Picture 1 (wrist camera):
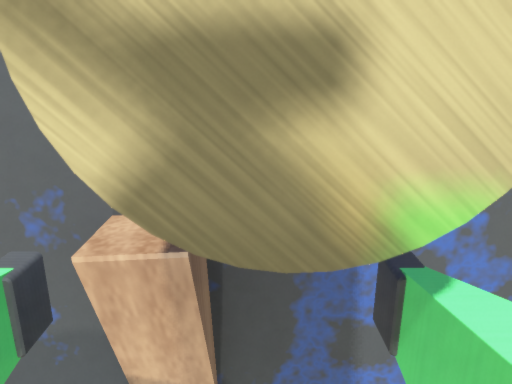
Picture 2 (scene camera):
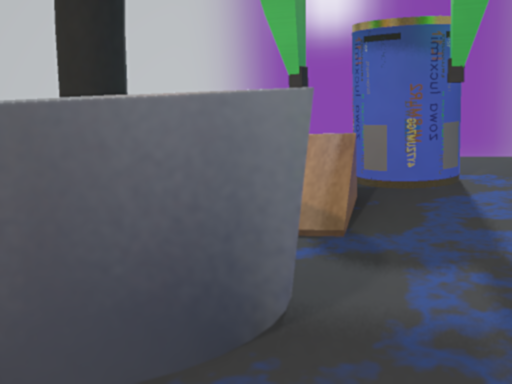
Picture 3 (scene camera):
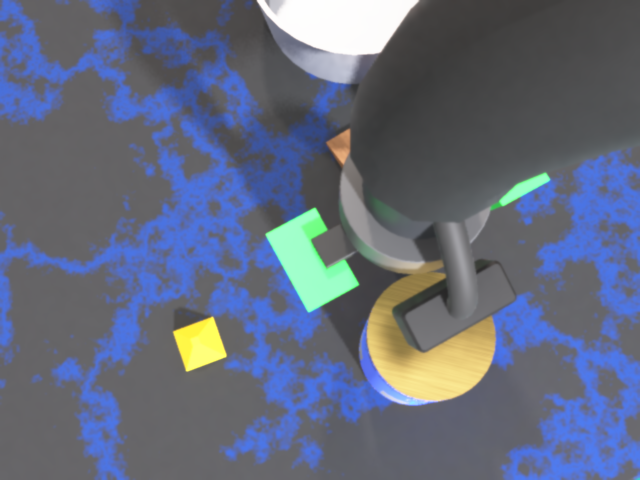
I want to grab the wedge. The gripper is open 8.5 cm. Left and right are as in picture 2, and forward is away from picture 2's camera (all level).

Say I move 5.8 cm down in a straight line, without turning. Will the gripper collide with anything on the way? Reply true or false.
true
